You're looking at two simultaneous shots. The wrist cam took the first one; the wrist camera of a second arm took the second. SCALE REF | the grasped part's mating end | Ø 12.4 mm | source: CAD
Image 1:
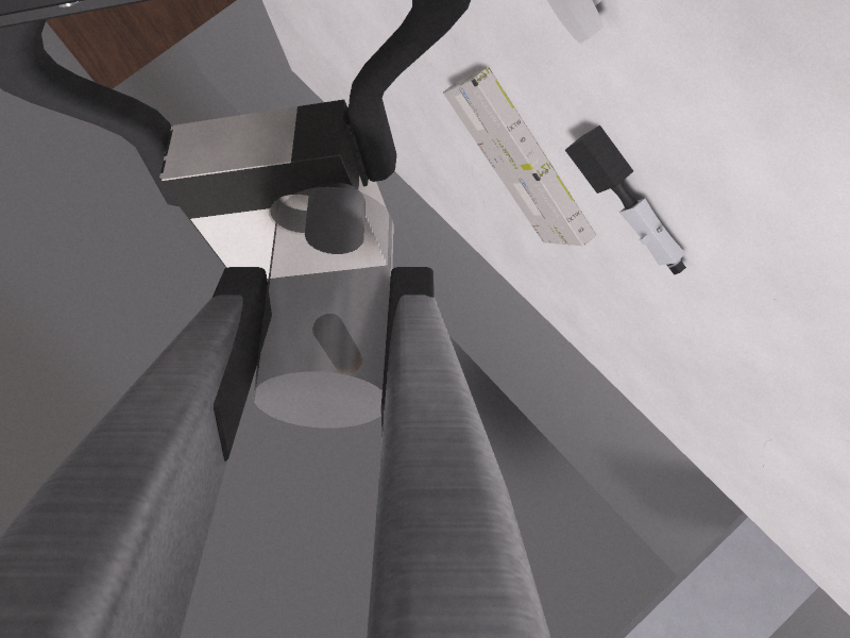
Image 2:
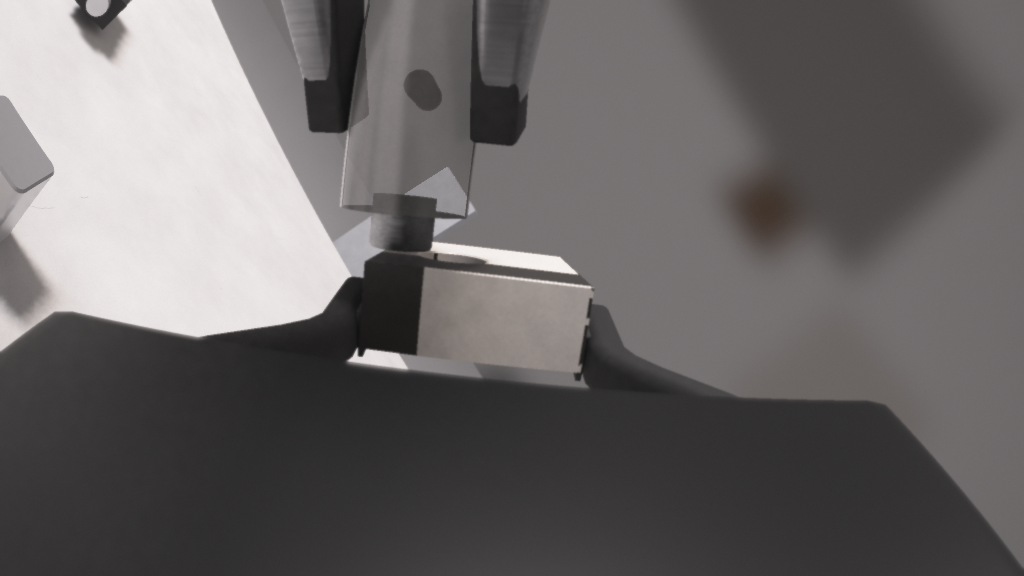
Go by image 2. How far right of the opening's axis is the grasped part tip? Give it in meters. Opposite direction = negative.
-0.0107

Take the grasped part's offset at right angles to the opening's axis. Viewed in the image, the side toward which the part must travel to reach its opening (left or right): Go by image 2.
Right

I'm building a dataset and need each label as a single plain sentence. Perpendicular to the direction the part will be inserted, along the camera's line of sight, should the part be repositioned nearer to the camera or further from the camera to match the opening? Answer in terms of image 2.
It should be repositioned further from the camera.
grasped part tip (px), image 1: (337, 200)
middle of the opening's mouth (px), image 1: (301, 215)
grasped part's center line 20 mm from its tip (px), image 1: (331, 276)
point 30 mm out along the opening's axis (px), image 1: (289, 330)
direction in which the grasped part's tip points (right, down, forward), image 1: [0.00, -0.86, 0.51]
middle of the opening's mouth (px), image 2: (453, 257)
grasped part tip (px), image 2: (400, 247)
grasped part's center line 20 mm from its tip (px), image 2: (411, 144)
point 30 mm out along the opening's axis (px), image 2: (470, 111)
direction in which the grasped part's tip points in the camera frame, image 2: [-0.12, 0.97, 0.19]
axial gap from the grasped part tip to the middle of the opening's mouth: 0.0015 m
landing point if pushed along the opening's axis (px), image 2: (399, 254)
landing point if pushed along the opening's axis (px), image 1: (337, 194)

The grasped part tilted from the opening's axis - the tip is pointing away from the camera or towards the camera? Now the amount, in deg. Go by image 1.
1° away

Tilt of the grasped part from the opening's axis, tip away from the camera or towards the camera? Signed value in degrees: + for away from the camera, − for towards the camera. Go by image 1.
1
